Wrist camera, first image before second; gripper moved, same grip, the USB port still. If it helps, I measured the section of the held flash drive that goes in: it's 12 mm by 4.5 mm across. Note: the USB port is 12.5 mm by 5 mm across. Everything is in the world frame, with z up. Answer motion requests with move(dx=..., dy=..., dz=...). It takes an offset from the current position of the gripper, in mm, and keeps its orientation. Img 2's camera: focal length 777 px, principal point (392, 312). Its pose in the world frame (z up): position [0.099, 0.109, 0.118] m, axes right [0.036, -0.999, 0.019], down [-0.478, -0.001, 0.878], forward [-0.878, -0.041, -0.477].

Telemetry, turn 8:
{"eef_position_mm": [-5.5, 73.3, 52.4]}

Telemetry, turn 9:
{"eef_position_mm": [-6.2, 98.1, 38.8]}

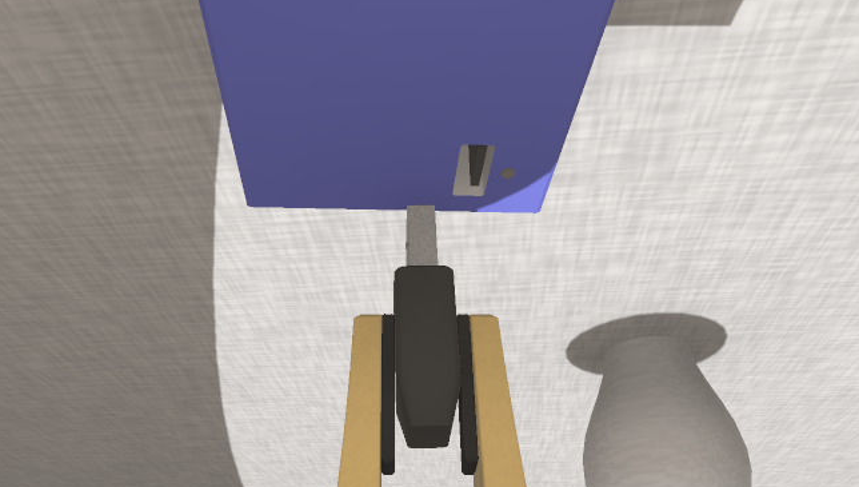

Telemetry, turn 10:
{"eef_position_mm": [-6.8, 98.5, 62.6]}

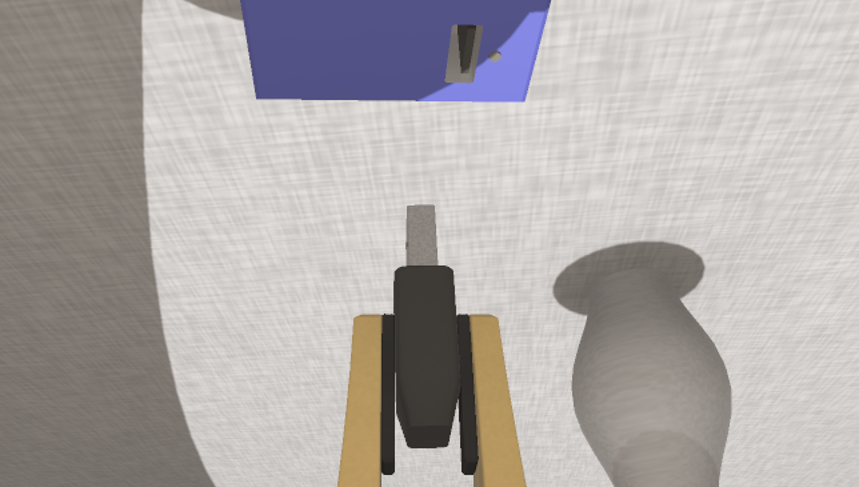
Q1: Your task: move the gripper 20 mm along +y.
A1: move(dx=0.0, dy=20.0, dz=0.0)
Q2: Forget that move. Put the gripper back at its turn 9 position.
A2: move(dx=0.6, dy=-0.4, dz=-23.8)
